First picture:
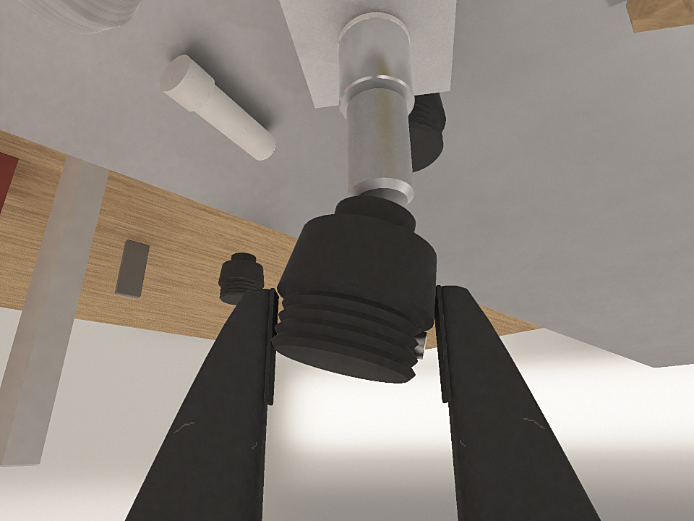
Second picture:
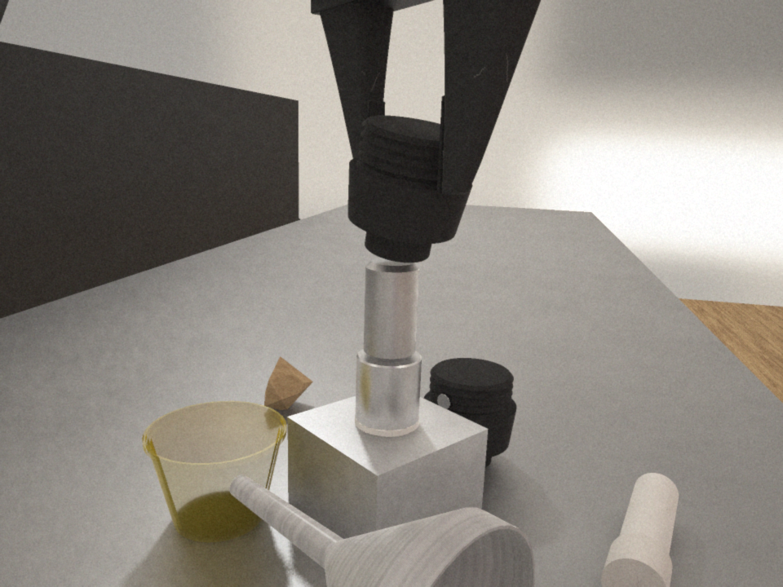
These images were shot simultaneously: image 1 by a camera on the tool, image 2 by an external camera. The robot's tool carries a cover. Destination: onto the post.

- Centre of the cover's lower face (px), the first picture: (375, 217)
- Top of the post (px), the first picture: (381, 202)
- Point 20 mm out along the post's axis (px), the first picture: (384, 266)
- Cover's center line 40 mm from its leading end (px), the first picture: (343, 353)
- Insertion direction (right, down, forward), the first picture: [-0.01, -0.92, 0.38]
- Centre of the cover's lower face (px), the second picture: (397, 249)
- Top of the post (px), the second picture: (392, 261)
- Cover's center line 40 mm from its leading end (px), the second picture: (417, 137)
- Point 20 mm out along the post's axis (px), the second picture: (394, 205)
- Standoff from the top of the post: 5 mm
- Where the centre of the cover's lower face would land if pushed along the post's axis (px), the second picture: (396, 262)
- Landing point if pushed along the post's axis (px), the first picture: (374, 203)
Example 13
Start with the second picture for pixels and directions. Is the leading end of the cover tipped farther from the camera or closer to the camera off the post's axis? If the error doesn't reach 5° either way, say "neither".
Farther
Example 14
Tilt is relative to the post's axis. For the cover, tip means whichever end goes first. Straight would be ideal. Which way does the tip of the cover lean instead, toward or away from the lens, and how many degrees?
Away from the lens, 11°
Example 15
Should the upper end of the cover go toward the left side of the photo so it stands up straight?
Yes
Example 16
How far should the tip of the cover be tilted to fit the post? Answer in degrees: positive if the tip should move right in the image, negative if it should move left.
+8°
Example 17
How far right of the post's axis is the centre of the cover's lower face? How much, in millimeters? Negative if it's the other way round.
1
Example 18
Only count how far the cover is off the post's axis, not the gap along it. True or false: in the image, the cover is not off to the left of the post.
True
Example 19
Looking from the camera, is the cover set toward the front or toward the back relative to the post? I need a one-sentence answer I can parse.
It is set toward the front.
